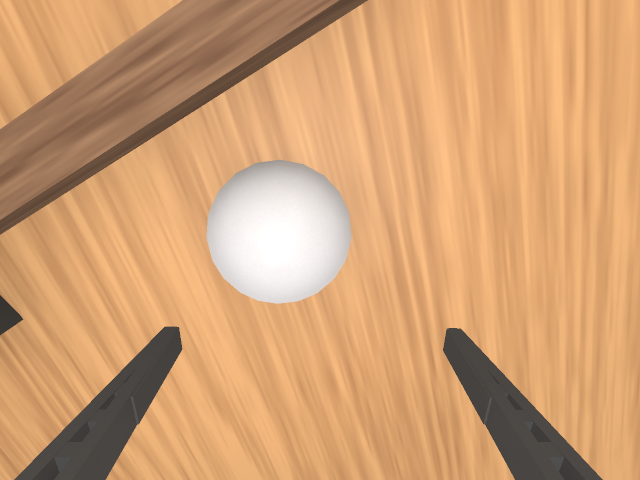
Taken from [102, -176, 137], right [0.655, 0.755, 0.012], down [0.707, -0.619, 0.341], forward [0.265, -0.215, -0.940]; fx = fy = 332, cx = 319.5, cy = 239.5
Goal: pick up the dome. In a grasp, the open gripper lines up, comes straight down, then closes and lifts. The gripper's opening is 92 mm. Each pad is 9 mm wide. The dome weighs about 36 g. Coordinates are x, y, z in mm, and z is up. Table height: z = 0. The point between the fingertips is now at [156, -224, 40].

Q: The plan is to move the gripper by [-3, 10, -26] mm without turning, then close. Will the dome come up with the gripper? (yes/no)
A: no

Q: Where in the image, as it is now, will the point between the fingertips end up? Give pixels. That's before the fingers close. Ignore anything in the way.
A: [328, 281]

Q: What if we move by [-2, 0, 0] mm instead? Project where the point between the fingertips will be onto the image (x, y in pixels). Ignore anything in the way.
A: [310, 335]

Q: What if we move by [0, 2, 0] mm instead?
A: [317, 335]

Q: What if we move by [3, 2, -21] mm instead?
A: [321, 309]
